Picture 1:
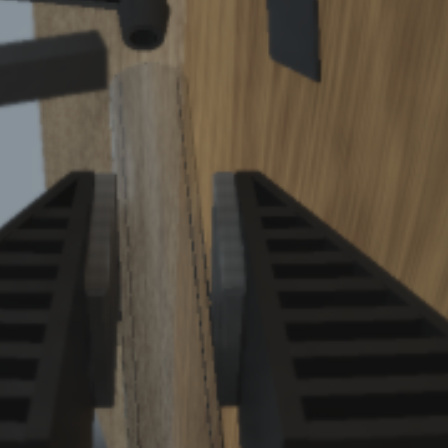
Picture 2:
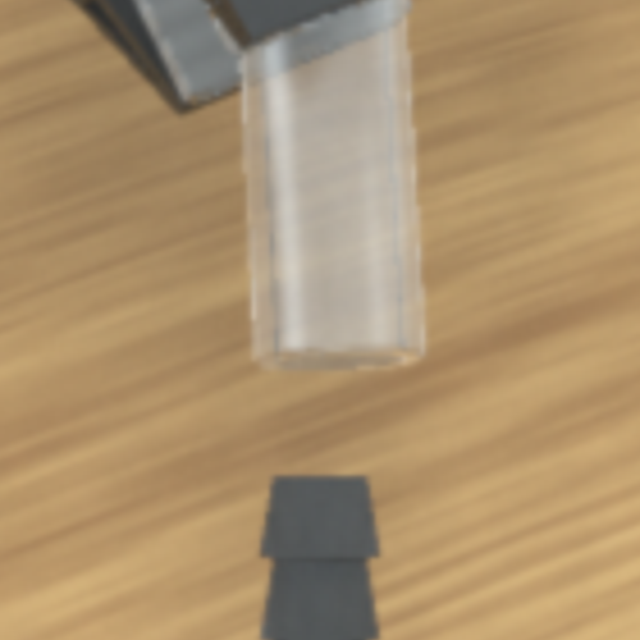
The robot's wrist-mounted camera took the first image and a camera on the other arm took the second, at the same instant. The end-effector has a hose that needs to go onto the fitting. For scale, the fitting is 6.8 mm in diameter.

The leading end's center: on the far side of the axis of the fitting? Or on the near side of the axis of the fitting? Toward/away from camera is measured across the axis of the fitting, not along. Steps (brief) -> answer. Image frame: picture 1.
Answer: Picture 1: leading end at [149, 86], fitting at [143, 38]
Picture 2: leading end at [340, 362], fitting at [319, 475]
Let g be the gap along the axis, d the offset away from picture 1's camera, and s the offset to the right in picture 1
s ≈ 0.8 mm
In picture 1 it looks 5.8 mm out along the axis: 0.77 g + 0.63 d = 5.8
In picture 2 it looks 1.1 mm across the axis (right is positive): 0.97 d - 0.24 s = 1.1
Solving: g = 6.4 mm, d = 1.3 mm
Answer: Far side
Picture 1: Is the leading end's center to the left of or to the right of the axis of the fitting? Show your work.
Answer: Leading end at [149, 86], fitting at [143, 38]
Gap along the axis ≈ 6.4 mm
Pushed straight on, it lands at [149, 45]
Its miss has a component of 6.1 px right
Scale that way ≈ 8.07 px/mm
Offset = 6.1 / 8.07 = 0.8 mm
Answer: Right
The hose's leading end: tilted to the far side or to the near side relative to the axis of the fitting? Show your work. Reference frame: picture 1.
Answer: If it were straight, the hose would be seen about 54° from end-on
It's seen about 52° from end-on
Its rear end leans 54 - 52 = 2° to the near side, so its leading end points to the far side
Answer: Far side
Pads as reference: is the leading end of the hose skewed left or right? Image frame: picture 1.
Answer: Left
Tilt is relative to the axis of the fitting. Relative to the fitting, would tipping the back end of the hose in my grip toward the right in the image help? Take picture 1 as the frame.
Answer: No
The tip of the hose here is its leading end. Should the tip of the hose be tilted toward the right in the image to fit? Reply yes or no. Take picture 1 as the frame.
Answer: yes
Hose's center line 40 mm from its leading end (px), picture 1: [172, 404]
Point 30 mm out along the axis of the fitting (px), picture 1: [140, 257]
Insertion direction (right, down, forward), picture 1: [-0.01, -0.86, 0.52]
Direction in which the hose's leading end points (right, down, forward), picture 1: [-0.07, -0.84, 0.54]
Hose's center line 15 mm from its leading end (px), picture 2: [326, 104]
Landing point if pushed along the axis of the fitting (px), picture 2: [340, 476]
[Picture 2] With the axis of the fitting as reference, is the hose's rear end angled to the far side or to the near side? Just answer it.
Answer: Far side
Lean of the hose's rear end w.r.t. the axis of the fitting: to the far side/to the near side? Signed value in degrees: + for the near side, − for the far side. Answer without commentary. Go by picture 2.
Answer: -3
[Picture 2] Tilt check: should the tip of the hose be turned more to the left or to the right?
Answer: left
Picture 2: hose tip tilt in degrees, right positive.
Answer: 3
